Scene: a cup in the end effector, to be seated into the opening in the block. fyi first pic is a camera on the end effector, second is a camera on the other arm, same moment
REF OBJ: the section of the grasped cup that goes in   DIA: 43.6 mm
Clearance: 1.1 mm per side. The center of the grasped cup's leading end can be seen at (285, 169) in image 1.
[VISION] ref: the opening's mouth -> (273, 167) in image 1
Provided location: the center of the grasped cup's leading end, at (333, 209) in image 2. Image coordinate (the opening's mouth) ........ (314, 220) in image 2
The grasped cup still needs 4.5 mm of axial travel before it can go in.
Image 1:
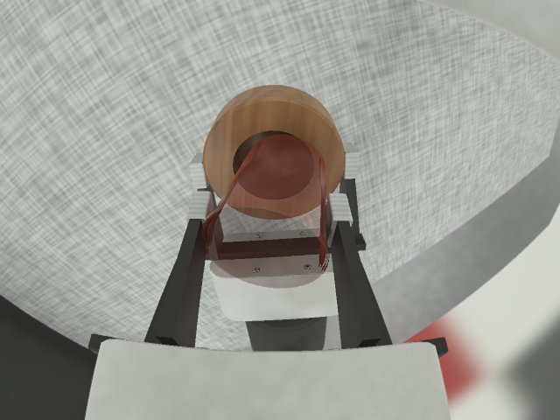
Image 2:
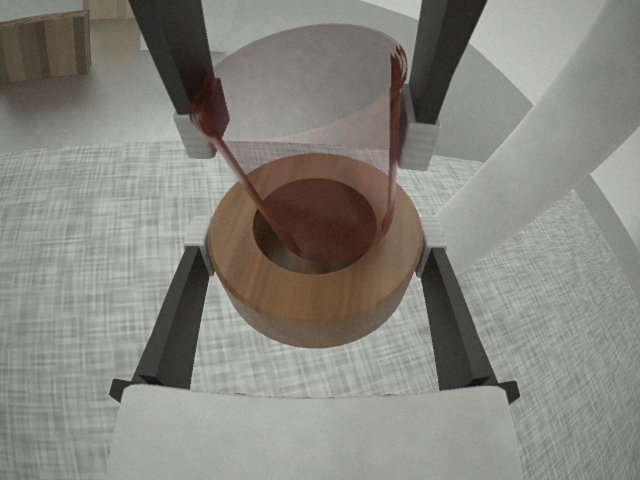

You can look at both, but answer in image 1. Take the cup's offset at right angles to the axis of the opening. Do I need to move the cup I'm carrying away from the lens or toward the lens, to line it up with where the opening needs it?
I need to move it away from the lens.
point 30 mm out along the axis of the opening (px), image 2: (312, 157)
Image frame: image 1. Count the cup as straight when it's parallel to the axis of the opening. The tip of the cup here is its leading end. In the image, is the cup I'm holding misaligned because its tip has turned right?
Yes
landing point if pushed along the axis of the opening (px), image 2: (333, 217)
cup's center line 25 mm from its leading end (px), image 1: (277, 199)
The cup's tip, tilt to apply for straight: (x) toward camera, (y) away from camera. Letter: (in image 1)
y
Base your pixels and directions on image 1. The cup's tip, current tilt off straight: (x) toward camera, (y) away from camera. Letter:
x
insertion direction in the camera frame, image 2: [0.01, 0.59, 0.81]
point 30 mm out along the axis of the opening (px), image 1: (272, 200)
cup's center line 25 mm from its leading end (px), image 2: (319, 160)
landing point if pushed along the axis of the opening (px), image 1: (285, 164)
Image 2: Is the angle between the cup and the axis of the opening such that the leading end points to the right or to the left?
right
